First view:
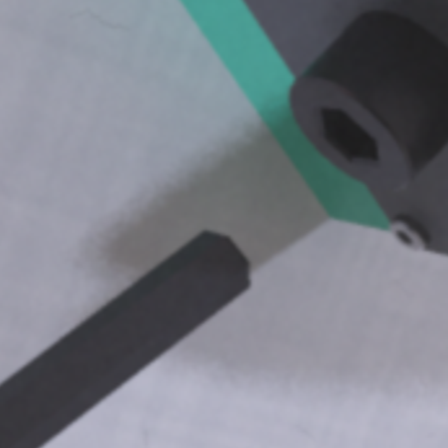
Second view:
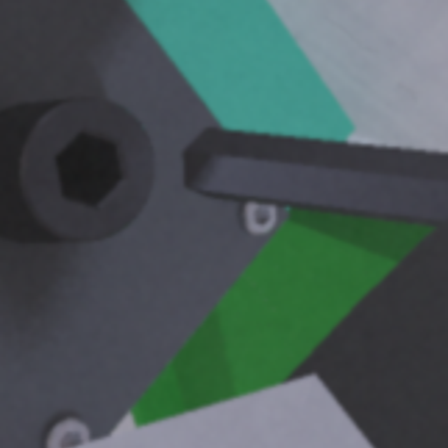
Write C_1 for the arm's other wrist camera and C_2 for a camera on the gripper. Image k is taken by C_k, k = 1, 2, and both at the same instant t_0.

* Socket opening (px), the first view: (346, 137)
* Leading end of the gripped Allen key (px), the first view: (230, 255)
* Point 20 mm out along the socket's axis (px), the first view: (230, 256)
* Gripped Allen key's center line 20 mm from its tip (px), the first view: (98, 356)
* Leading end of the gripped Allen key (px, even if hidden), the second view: (205, 162)
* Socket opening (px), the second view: (92, 168)
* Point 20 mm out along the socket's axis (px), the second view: (205, 162)
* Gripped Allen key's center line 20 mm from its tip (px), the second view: (343, 178)
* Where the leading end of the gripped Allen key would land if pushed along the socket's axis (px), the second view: (93, 168)
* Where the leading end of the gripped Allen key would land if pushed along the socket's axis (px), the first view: (346, 136)
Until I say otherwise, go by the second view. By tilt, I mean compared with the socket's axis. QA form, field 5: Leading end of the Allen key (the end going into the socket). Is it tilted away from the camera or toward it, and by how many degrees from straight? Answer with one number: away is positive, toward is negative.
-6°
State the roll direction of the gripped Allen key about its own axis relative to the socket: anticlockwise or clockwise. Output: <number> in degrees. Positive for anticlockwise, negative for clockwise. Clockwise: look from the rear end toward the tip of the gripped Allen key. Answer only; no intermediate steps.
-1
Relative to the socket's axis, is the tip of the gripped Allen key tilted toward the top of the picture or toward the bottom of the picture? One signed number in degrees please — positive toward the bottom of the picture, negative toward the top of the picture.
-8
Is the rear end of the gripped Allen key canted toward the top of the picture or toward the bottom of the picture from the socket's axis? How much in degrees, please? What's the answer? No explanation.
8 deg down
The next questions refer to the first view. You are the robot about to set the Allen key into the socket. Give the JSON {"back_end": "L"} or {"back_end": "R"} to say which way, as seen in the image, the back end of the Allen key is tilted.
{"back_end": "L"}
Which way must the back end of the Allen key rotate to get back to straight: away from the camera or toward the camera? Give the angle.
Away from the camera, 6°
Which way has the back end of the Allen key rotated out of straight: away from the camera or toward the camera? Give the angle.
Toward the camera, 6°
